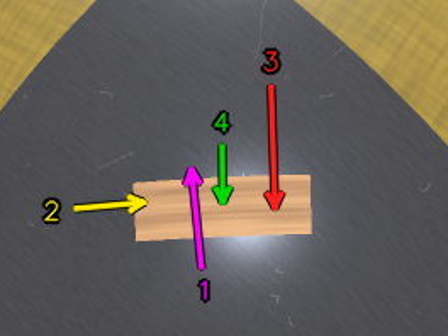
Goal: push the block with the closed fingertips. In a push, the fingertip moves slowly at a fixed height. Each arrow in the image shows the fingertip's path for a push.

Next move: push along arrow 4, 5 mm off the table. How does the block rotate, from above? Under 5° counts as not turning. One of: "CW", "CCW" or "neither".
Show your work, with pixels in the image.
The push goes from (222, 145) to (222, 201).
In the image, it goes mostly down.
The center of mass is at (222, 207).
The push's line passes through the center of mass.
Pushing down, through the center of mass, slides it with almost no turn.
Answer: neither
